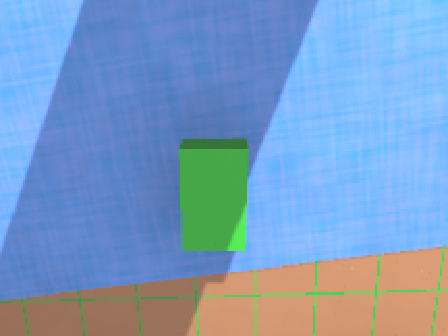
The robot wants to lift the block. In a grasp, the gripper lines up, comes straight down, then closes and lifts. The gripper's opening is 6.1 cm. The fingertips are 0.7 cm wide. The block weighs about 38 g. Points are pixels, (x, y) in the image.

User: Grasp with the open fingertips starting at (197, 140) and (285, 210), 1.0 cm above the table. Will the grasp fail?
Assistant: Yes
